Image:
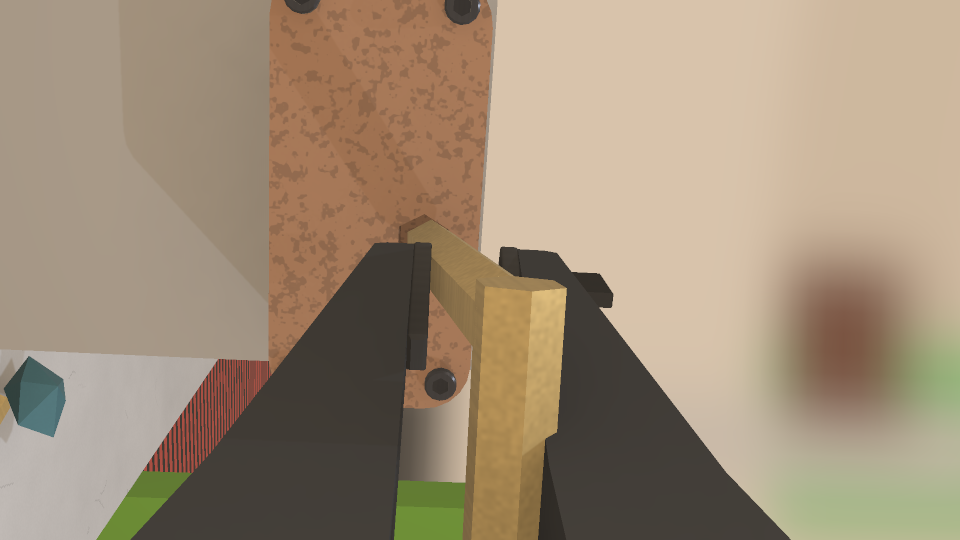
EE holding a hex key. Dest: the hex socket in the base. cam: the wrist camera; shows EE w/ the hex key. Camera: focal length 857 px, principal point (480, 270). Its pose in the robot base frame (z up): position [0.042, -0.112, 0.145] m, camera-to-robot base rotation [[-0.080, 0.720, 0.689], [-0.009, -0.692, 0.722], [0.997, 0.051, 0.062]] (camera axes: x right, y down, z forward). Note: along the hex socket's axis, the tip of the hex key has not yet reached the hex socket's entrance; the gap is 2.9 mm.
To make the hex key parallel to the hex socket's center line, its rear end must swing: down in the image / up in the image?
down
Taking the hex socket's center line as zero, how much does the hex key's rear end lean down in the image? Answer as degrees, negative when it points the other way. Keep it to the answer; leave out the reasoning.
-6.0
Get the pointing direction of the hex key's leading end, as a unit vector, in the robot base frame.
[0.58, 0.81, -0.13]
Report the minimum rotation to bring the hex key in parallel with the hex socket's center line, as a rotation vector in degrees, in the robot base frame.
[7, -4, 7]
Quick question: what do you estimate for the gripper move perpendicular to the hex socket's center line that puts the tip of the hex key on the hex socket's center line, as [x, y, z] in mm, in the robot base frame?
[0.1, 0.0, -1.3]
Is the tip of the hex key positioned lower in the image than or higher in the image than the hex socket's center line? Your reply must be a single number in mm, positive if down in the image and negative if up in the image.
0
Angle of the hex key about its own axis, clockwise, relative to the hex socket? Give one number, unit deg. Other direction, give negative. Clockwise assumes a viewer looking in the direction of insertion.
0.0
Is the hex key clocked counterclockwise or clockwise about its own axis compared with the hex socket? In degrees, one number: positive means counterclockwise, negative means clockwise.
0.0
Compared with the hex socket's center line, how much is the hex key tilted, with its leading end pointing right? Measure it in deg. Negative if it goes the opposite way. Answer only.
-8.0
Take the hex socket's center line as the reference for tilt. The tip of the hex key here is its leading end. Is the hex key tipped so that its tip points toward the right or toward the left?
Its tip points toward the left.
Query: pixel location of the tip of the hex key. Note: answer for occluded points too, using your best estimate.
(429, 245)
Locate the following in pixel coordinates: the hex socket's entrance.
(422, 241)
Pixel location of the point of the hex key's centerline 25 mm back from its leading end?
(450, 265)
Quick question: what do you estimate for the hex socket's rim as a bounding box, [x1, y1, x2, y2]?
[397, 215, 448, 267]
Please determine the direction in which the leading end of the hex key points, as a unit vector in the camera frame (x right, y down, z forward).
[-0.18, -0.15, 0.97]
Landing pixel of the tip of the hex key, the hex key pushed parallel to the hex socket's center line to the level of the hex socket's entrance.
(429, 241)
